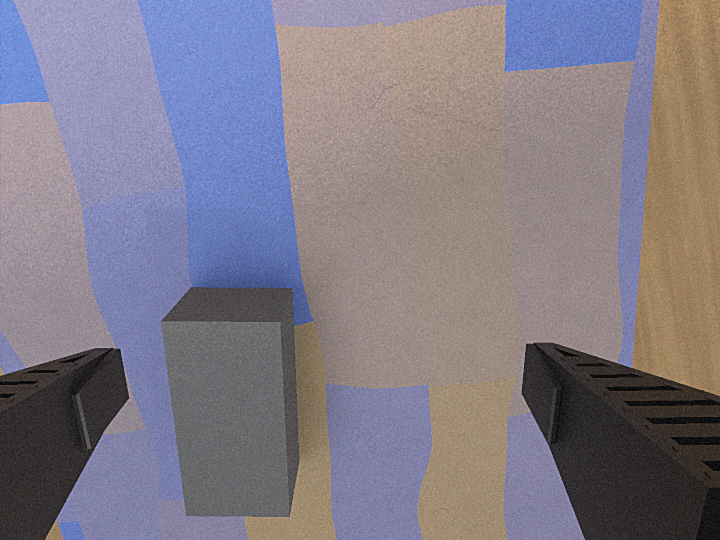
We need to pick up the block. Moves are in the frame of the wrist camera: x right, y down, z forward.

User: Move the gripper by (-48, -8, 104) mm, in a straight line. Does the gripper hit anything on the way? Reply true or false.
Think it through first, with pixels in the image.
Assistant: Path of the gripper's tip: (323, 370) to (226, 305)
Height above the table: 125 mm to 25 mm
Nothing is in the way.
Answer: false

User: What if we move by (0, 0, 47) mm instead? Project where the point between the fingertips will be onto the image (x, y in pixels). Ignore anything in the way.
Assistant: (333, 342)

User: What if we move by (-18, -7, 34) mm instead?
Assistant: (270, 322)

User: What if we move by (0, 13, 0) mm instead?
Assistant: (323, 427)

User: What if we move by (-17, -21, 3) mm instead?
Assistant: (250, 276)

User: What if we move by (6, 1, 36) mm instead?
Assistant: (351, 351)

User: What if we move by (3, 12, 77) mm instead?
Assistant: (345, 362)

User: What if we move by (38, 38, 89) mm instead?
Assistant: (435, 423)
